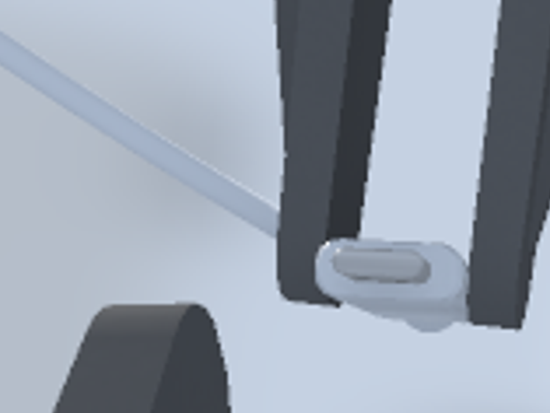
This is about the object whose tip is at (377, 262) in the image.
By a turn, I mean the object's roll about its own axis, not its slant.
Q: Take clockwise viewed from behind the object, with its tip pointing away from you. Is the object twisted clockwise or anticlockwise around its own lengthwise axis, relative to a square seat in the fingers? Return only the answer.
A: Clockwise
